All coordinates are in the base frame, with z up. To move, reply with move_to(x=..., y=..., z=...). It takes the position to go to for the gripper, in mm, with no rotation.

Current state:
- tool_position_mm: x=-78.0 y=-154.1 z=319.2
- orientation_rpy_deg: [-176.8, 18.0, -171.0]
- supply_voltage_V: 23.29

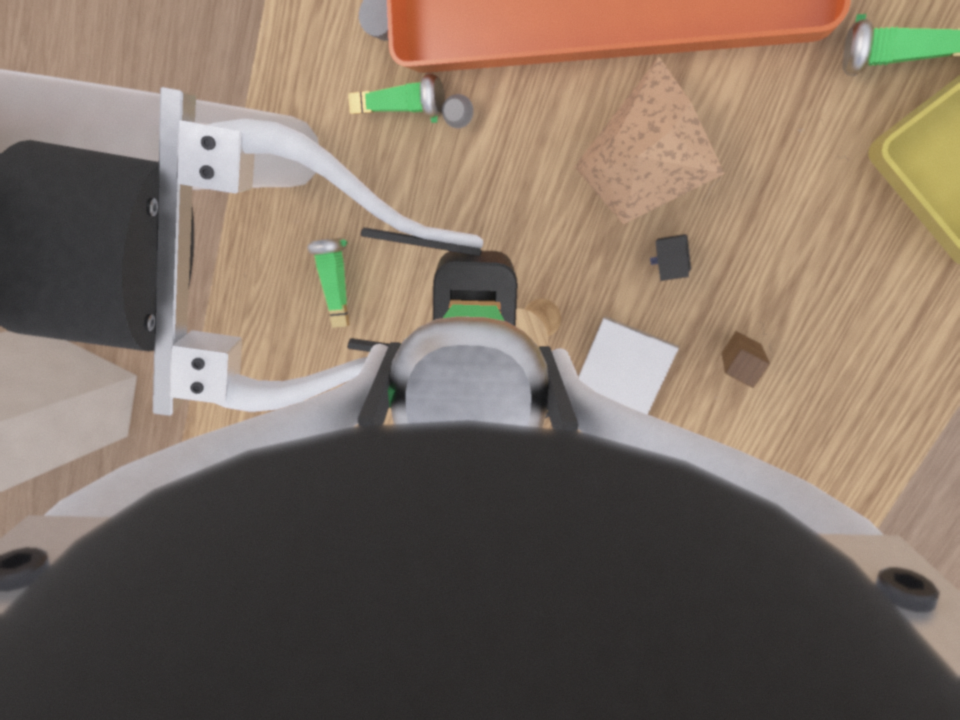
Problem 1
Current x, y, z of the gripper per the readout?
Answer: x=-78.0 y=-154.1 z=319.2
